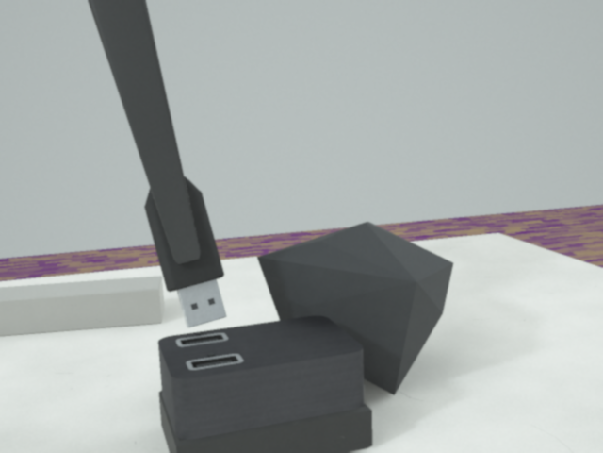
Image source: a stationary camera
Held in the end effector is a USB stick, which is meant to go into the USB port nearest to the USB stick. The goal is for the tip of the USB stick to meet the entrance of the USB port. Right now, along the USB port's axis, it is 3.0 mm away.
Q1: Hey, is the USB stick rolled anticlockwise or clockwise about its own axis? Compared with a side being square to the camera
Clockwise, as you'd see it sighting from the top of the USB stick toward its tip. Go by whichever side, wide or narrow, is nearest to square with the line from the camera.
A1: Anticlockwise
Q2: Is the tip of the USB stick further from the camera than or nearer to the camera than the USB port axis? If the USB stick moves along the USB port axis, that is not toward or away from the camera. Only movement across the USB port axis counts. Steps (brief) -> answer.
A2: Tip at x=206, y=322, USB port at x=202, y=339
Gap along the axis ≈ 3.0 mm
Pushed straight in, it lands at x=207, y=332
Its miss has a component of 6.8 px further from the camera
Scale that way ≈ 1.1 px/mm
Offset = 6.8 / 1.1 = 6.2 mm
Answer: Further
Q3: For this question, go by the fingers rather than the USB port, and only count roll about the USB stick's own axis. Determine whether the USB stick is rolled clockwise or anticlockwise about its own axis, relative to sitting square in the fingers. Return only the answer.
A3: Anticlockwise
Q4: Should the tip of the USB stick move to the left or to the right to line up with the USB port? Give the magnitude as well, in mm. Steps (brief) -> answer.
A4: Tip at x=206, y=322, USB port at x=202, y=339
Gap along the axis ≈ 3.0 mm
Pushed straight in, it lands at x=207, y=332
Its miss has a component of 6.0 px to the right
Scale that way ≈ 3.39 px/mm
Offset = 6.0 / 3.39 = 1.8 mm
Answer: 1.8 mm left
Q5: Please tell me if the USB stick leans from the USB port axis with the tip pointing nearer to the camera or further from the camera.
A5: Nearer
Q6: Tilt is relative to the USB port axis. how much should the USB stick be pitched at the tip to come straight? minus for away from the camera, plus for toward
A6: -18°
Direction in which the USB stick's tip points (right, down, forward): [0.28, 0.96, -0.09]
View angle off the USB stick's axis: 90°
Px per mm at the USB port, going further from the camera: 1.1
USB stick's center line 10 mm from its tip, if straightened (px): x=204, y=290
